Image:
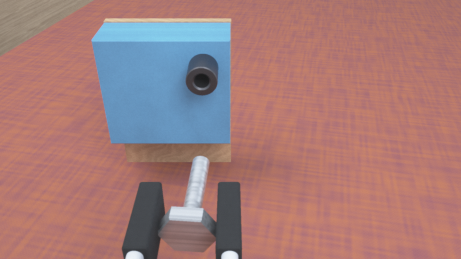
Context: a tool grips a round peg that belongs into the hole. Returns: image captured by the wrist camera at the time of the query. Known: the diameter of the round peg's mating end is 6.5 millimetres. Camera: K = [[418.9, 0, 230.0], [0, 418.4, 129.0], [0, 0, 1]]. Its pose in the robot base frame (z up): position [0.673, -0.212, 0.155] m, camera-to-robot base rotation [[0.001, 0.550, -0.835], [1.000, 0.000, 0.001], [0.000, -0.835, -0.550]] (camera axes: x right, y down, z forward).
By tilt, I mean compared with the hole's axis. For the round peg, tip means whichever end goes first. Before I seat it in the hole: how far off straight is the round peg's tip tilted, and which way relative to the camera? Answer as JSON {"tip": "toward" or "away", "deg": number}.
{"tip": "toward", "deg": 8}

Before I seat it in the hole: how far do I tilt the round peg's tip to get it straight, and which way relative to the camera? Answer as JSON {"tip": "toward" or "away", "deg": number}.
{"tip": "away", "deg": 8}

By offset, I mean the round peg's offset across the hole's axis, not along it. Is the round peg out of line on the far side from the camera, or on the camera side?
On the far side from the camera, 17.8 mm.

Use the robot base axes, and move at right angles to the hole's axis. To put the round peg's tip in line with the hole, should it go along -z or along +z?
+z

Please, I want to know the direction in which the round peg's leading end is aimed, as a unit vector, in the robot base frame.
[-0.99, 0.08, 0.13]

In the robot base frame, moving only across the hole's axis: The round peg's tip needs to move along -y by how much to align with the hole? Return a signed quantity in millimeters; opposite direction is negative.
1.1

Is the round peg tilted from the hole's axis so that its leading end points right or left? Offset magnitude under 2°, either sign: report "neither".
Right

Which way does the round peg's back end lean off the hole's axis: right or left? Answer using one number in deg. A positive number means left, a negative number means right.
4

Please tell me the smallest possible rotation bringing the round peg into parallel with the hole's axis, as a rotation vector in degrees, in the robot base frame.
[0, -8, 5]

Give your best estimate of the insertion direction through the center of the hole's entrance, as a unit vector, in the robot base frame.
[-1.00, 0.00, 0.00]
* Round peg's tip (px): (201, 161)
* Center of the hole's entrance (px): (201, 81)
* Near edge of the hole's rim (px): (202, 74)
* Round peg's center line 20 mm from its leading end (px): (193, 202)
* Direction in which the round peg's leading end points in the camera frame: [0.08, -0.66, 0.75]
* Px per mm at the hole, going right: 2.3
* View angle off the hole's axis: 27°
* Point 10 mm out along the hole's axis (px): (200, 92)
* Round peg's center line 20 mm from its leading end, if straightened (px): (197, 197)
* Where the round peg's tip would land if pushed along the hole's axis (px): (205, 117)
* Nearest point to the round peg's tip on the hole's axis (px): (196, 122)
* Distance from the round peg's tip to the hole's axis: 18.1 mm
